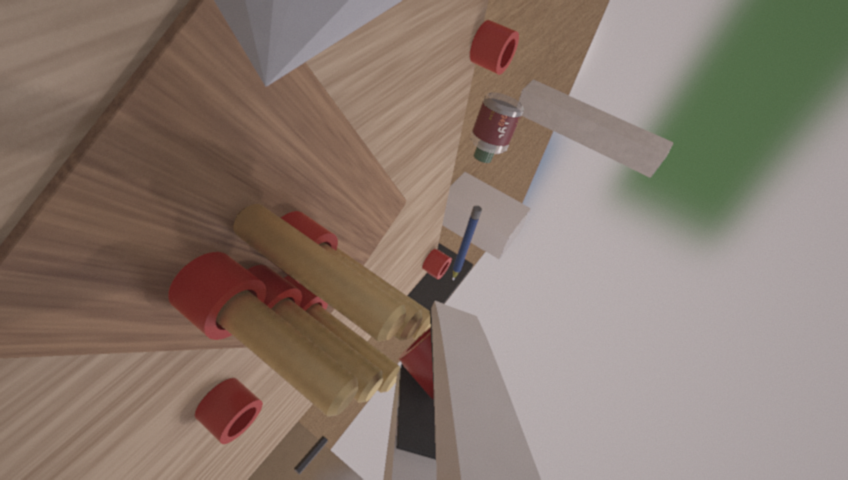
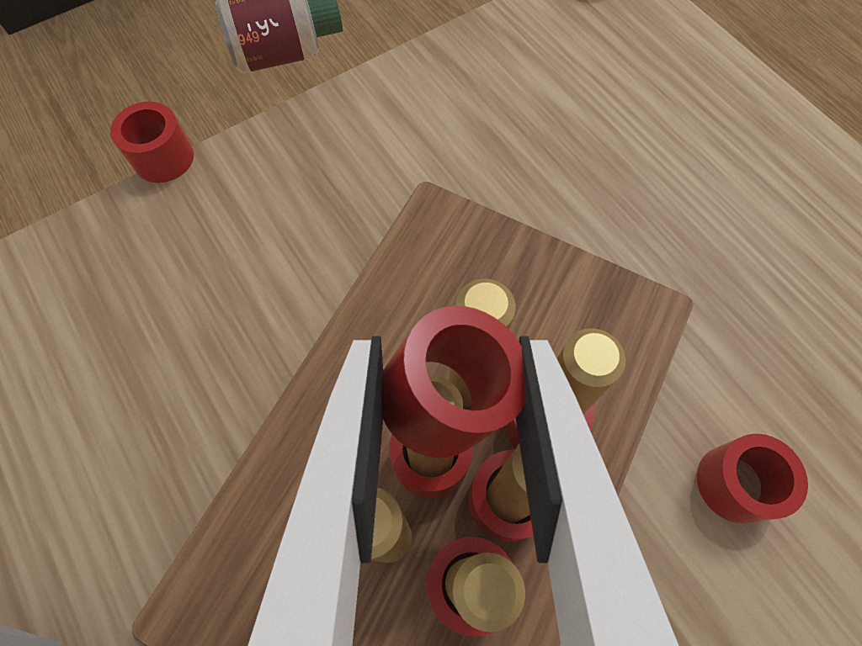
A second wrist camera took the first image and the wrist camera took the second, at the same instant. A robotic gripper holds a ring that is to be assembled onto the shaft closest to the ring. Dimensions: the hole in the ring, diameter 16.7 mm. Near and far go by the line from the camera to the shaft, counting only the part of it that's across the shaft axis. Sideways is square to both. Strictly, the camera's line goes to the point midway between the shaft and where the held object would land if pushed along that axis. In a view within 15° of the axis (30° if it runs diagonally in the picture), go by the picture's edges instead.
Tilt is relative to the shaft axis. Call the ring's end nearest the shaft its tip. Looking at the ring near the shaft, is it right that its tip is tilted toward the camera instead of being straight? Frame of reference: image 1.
Yes
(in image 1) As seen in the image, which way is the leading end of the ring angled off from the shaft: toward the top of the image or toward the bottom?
top
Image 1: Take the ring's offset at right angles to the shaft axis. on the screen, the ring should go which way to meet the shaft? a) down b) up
b
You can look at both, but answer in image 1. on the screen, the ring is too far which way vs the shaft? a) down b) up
a
